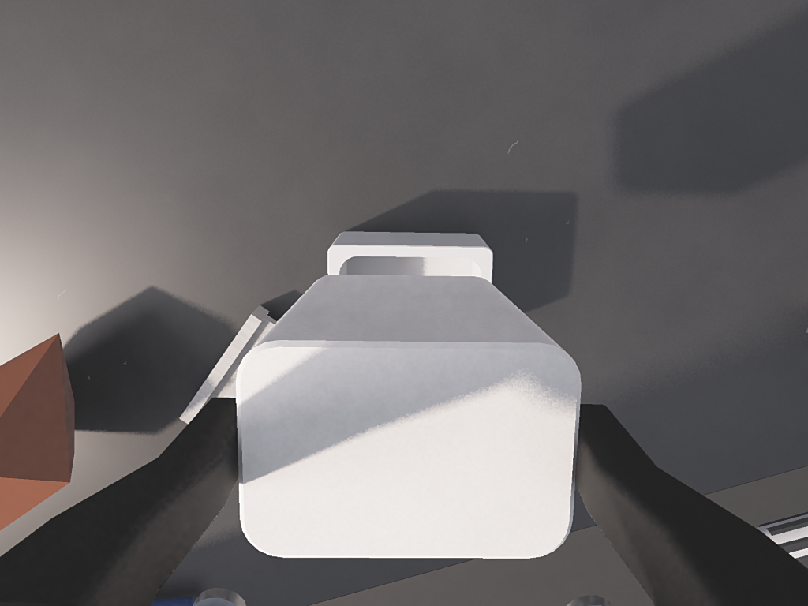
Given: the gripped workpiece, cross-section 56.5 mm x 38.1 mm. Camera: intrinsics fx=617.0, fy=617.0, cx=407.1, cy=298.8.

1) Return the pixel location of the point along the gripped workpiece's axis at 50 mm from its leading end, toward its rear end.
(405, 387)
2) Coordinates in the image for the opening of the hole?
(409, 304)
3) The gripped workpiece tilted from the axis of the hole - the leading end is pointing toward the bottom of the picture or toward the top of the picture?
Down
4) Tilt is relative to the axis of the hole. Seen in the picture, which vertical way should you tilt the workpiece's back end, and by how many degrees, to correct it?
Down, 4.6°
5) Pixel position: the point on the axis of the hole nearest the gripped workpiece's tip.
(411, 358)
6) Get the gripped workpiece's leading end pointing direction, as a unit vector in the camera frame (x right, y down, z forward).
[-0.02, -0.16, 0.99]
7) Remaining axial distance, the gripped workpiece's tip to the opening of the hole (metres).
Hard to tell from nearly end-on: roughly 0.060 to 0.086 m. A side view would settle it.
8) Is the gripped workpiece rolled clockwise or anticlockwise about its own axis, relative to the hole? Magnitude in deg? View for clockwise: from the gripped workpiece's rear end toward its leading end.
0.0°
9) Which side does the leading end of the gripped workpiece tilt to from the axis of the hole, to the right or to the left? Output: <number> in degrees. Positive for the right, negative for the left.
-0.9
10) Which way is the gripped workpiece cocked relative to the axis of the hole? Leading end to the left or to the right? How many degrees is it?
Left, 0.9°
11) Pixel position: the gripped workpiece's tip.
(402, 337)
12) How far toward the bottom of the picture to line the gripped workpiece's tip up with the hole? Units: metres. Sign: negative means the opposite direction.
0.007
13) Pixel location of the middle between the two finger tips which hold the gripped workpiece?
(407, 423)
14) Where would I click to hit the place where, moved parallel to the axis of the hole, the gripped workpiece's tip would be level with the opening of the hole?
(403, 288)
